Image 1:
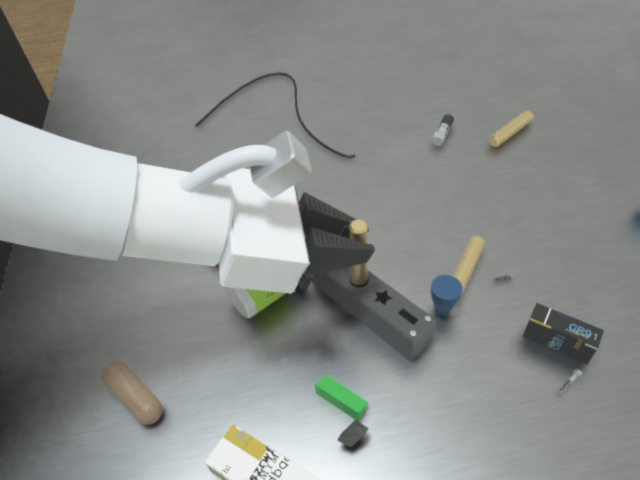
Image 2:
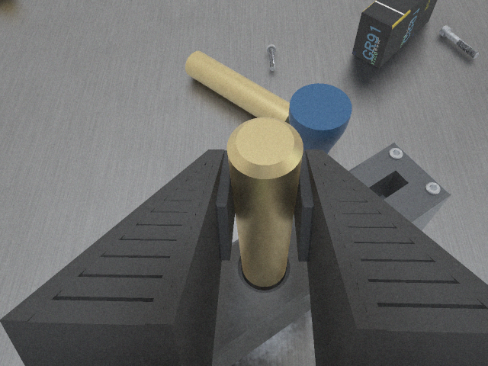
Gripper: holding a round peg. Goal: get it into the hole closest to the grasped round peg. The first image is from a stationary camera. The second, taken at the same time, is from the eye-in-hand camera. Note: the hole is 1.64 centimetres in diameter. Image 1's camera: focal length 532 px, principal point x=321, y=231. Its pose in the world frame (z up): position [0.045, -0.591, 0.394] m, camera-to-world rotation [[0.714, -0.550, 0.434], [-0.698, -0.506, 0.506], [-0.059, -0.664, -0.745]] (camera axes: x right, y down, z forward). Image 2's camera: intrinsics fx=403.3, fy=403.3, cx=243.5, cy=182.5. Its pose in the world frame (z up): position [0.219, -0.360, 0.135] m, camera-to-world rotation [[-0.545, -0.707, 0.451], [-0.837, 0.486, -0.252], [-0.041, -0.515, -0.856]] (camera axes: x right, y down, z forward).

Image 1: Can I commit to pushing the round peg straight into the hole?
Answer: Yes. It's lined up and straight, so push it straight in.
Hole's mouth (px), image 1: x=358, y=279
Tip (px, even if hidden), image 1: x=358, y=279
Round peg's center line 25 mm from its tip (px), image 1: x=358, y=262
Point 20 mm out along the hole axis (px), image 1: x=358, y=266
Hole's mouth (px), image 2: x=263, y=266
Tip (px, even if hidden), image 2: x=264, y=267
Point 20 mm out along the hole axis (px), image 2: x=263, y=245
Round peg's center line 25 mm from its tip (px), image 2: x=264, y=239
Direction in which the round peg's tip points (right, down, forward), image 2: [0.04, 0.51, 0.86]
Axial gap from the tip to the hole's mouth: 0.2 mm
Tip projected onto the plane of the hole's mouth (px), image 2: x=264, y=267
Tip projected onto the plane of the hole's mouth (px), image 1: x=358, y=279
